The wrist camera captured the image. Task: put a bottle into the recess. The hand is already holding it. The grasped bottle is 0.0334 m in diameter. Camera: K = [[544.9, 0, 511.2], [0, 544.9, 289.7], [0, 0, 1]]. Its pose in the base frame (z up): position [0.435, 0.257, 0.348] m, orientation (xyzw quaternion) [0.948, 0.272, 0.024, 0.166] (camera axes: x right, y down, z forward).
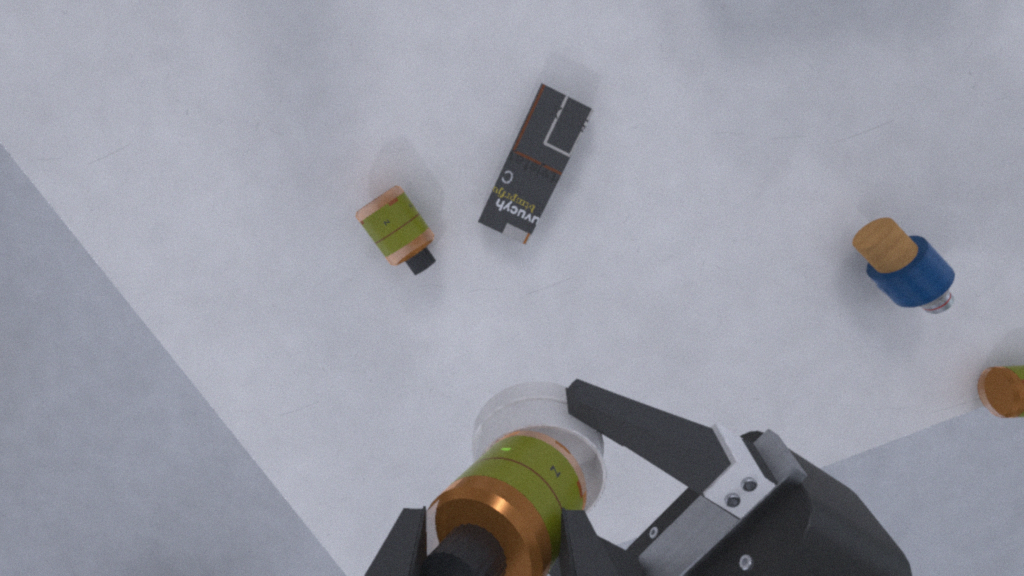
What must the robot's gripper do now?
Swing the bottle's back end 24° right and 15° away from the camera, pivoting on its leading end. Move the bottle 8.4 mm away from the camera. Then guide it straight in.
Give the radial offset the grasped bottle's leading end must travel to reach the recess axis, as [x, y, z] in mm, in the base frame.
[5.9, -6.1, -0.5]
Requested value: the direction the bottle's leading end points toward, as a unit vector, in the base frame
[0.40, 0.06, -0.92]
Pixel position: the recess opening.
(540, 480)
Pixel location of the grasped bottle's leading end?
(536, 479)
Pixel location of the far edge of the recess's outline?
(544, 527)
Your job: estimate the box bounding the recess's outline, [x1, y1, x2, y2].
[478, 428, 603, 527]
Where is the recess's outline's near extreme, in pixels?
(535, 428)
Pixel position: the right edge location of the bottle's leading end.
(582, 485)
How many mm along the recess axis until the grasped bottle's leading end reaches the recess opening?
9.1 mm
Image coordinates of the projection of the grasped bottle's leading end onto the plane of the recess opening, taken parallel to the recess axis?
(535, 460)
